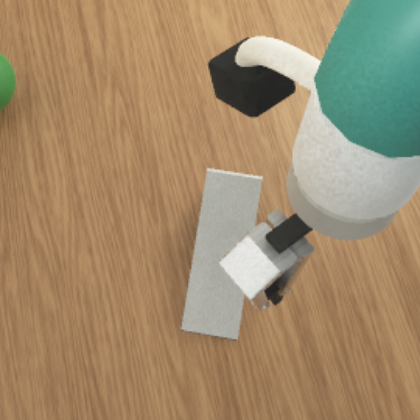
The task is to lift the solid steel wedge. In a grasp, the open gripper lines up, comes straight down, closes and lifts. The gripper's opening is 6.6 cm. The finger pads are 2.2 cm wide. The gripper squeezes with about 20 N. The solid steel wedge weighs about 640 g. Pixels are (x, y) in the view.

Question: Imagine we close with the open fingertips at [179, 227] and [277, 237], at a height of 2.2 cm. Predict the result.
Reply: It's held firmly, and lifts cleanly.
